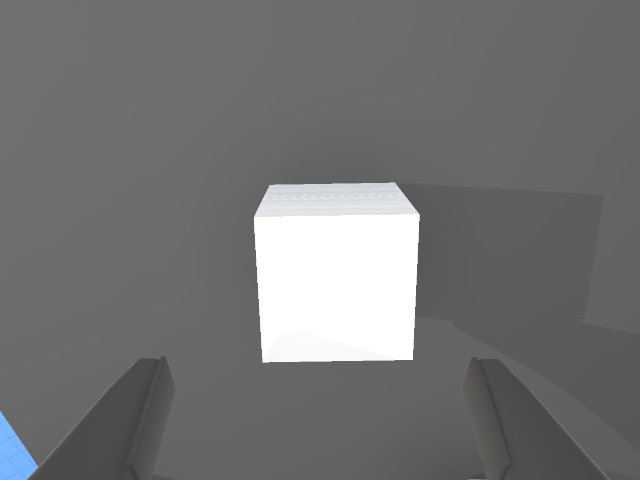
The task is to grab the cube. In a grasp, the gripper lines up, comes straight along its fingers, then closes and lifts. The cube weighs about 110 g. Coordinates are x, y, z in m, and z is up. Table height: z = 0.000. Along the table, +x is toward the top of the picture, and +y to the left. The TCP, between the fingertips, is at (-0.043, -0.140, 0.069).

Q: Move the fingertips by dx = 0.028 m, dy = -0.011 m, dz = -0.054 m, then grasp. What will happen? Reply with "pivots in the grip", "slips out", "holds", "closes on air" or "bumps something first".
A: holds
